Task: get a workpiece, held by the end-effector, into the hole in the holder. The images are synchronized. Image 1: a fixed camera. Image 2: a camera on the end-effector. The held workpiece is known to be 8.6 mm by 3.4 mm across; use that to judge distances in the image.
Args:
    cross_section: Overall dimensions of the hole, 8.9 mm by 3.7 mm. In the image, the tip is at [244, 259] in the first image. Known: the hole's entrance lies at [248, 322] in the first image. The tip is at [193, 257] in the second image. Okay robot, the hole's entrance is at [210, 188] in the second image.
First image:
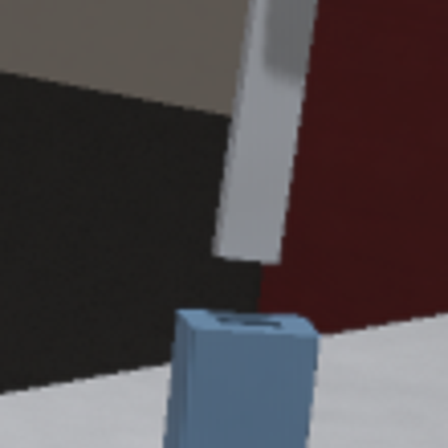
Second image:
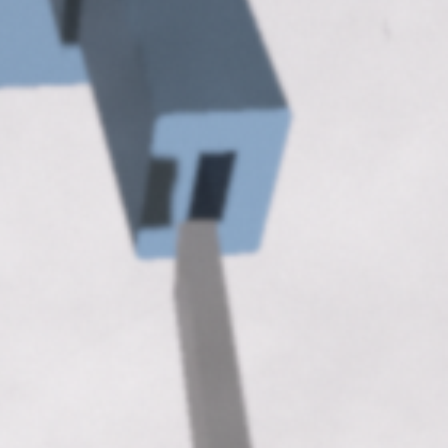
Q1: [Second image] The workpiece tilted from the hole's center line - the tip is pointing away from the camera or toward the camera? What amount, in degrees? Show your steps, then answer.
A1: Tip at [193, 257]
20 mm back along its center line: [215, 412]
If it were straight, that would be at [242, 421]
The difference has a component of 14.7 px toward the camera
At about 7.31 px/mm, that's 14.7 / 7.31 = 2.0 mm
Its tail end leans asin(2.0 / 20) = 6° that way, so its tip points away from the camera
=> Away, 6 degrees

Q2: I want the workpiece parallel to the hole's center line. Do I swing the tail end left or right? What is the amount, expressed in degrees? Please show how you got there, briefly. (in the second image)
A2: Tip at [193, 257]
20 mm back along its center line: [215, 412]
If it were straight, that would be at [242, 421]
The difference has a component of 22.7 px left
At about 11.99 px/mm, that's 22.7 / 11.99 = 1.9 mm
Its tail end leans asin(1.9 / 20) = 5° that way, so its tip points right
=> Right, 5 degrees

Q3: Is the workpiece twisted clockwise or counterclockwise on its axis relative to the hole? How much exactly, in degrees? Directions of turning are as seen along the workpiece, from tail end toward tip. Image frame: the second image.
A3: Counterclockwise, 4 degrees
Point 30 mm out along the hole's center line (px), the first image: [272, 114]
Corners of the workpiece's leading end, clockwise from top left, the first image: [212, 254], [270, 261], [277, 263], [218, 256]
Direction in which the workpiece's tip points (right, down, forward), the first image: [-0.12, 0.99, 0.10]
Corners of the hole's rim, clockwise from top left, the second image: [198, 152], [237, 150], [222, 222], [185, 224]
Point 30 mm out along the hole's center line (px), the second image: [287, 426]
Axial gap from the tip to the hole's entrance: 8.5 mm
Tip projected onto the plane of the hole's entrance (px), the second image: [175, 196]
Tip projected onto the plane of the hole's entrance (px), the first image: [238, 317]
